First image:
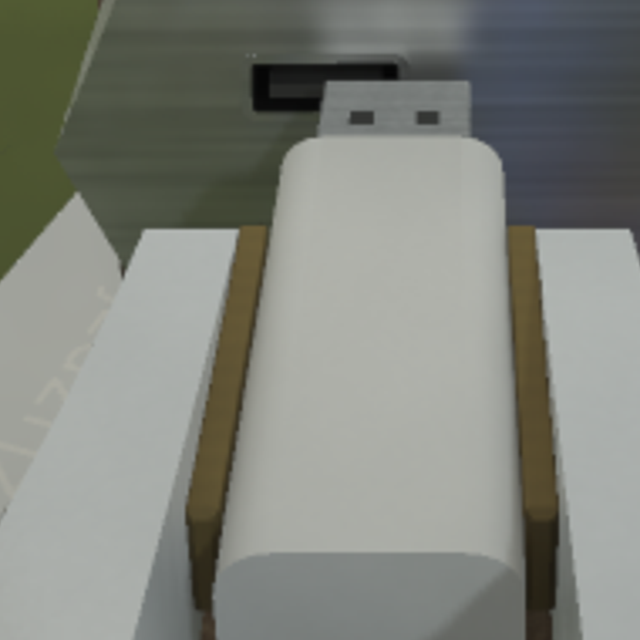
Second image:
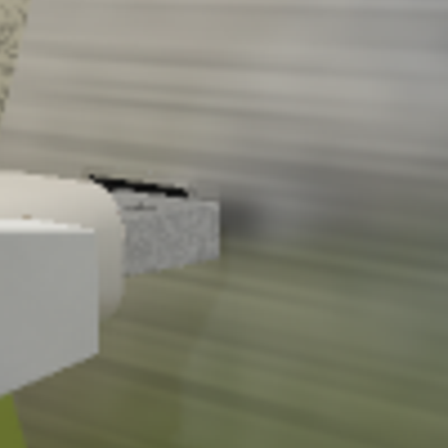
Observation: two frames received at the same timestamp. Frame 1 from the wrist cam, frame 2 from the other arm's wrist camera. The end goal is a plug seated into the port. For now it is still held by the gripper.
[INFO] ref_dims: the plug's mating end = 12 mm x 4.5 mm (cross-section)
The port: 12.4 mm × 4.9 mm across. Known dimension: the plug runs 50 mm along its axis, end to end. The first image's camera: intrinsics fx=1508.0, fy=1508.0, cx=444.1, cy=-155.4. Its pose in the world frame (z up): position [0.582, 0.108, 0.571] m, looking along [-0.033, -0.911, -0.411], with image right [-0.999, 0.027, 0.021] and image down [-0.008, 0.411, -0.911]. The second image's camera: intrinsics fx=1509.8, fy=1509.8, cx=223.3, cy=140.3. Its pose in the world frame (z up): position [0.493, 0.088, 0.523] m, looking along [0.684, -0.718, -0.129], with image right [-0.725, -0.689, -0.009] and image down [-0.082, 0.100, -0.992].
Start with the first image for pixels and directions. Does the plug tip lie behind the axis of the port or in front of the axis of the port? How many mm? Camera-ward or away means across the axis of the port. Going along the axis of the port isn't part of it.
Behind, 0.1 mm
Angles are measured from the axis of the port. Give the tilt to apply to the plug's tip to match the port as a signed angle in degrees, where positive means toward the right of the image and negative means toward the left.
-3°
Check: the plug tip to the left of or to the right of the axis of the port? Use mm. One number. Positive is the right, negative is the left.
+6.1
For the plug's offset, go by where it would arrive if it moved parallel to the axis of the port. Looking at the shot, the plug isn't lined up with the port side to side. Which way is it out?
Right
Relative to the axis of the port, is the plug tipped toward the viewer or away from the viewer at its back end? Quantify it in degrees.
Toward, 1°
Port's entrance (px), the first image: [325, 87]
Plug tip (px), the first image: [397, 101]
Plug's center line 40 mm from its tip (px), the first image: [377, 477]
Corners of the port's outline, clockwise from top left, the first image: [250, 63], [398, 62], [398, 111], [252, 112]
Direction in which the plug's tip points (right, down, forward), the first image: [0.00, -0.40, 0.92]
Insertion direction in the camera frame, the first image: [-0.04, -0.41, 0.91]
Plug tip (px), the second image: [171, 223]
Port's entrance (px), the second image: [136, 209]
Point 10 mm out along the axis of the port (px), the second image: [48, 226]
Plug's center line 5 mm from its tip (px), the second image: [125, 230]
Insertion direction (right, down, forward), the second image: [0.68, -0.10, 0.73]
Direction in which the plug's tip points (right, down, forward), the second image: [0.71, -0.09, 0.70]
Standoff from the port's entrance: 1.9 mm
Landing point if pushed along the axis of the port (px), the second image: [187, 219]
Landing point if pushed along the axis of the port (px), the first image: [396, 88]
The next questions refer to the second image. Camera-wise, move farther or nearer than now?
Farther
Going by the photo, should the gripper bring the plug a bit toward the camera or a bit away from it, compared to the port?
A bit away from the camera, 5.8 mm.
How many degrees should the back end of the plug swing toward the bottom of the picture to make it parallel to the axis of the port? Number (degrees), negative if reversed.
+1
